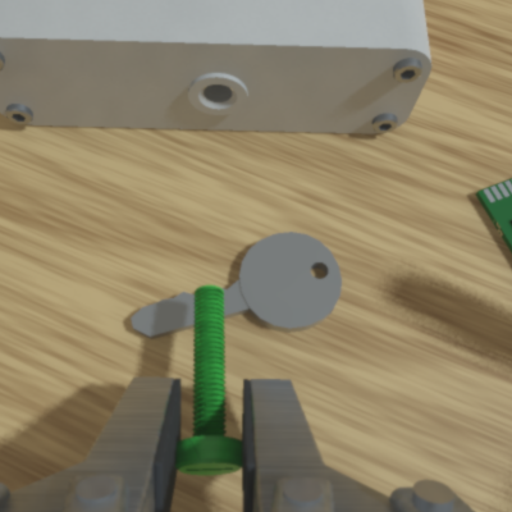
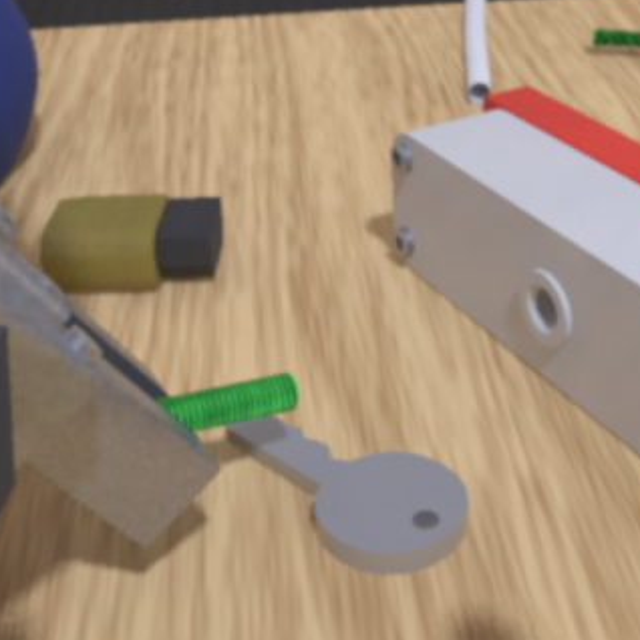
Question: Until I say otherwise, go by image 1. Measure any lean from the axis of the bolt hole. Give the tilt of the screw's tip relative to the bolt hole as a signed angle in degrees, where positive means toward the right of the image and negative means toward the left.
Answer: -1.9°
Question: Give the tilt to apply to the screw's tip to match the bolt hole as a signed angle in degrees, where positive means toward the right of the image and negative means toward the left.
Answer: +1.9°
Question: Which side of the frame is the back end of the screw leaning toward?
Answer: Right
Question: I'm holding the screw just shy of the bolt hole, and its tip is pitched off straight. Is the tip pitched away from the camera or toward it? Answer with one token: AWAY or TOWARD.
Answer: AWAY
